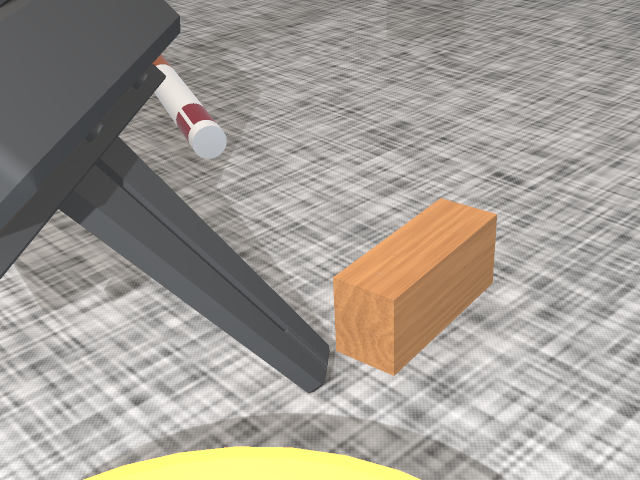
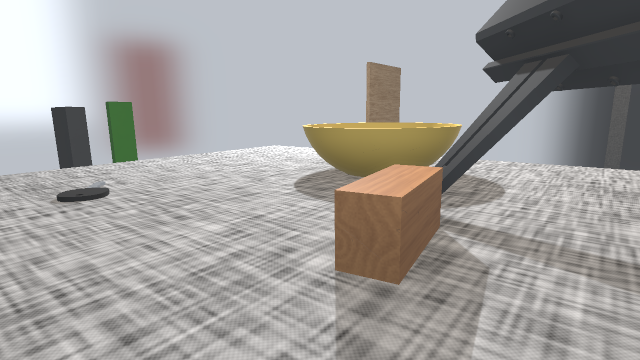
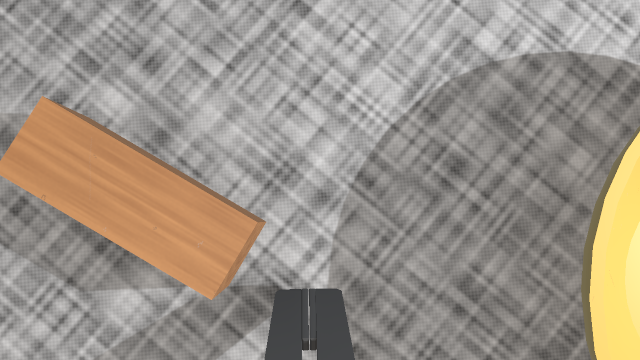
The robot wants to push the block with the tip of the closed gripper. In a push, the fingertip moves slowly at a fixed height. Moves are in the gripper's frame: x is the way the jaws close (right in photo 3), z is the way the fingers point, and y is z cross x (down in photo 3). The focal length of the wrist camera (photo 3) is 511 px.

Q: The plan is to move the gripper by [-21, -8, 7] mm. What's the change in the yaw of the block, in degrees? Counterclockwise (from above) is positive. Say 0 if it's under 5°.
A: 0
